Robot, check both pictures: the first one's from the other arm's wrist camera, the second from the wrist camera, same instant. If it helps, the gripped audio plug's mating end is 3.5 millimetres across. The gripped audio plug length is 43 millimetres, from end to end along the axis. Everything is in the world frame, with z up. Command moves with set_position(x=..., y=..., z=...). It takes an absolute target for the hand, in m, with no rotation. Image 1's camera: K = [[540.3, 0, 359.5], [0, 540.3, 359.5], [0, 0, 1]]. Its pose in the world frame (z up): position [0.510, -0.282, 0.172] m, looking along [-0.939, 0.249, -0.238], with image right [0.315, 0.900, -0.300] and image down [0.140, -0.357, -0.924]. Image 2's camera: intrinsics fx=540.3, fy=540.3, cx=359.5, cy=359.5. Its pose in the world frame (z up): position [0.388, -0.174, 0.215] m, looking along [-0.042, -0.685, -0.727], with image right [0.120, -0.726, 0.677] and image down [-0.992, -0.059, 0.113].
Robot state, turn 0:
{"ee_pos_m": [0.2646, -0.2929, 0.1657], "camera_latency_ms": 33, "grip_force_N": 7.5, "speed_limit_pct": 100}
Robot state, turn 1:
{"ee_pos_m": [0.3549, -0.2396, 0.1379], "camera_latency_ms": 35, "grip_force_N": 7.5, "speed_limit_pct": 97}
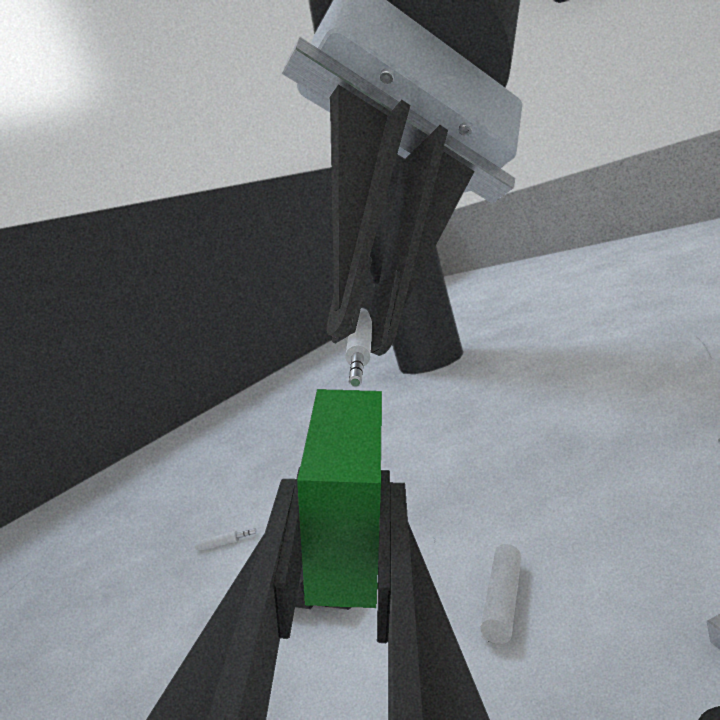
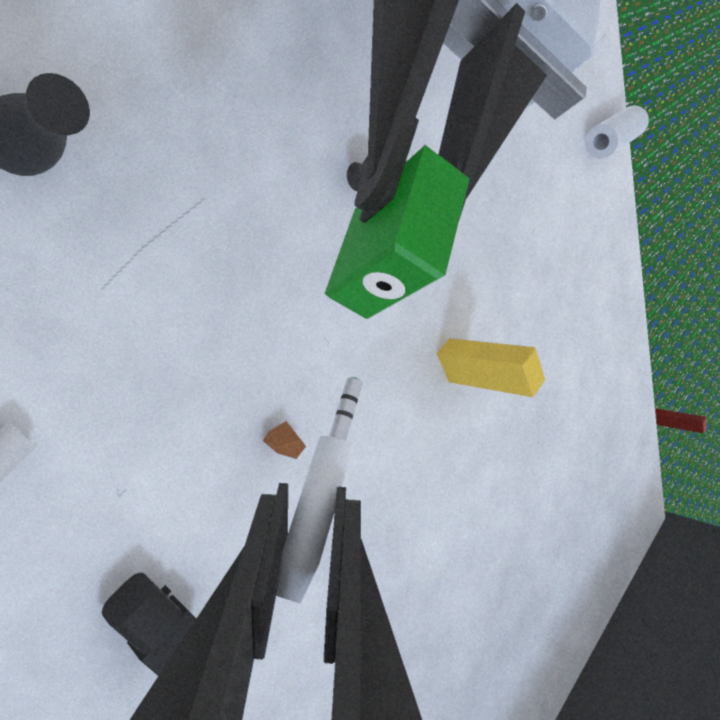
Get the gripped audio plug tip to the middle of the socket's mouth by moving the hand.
set_position(x=0.3757, y=-0.2498, z=0.1326)

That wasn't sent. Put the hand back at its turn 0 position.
set_position(x=0.2646, y=-0.2929, z=0.1657)

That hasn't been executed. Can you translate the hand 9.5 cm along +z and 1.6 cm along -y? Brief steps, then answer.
Now at [0.3549, -0.2396, 0.1379]
Move by [0.0000, -0.0160, 0.0950]
x: 0.3549 + 0.0000 = 0.3549
y: -0.2396 - 0.0160 = -0.2556
z: 0.1379 + 0.0950 = 0.2329
Final answer: set_position(x=0.3549, y=-0.2556, z=0.2329)
